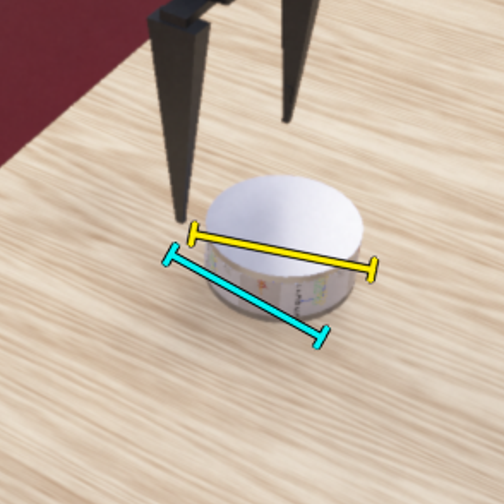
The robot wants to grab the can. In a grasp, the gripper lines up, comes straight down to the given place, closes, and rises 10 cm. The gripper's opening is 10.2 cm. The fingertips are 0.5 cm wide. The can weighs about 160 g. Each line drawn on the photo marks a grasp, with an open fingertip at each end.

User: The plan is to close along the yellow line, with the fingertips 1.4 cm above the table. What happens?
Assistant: It's held firmly, and lifts cleanly.
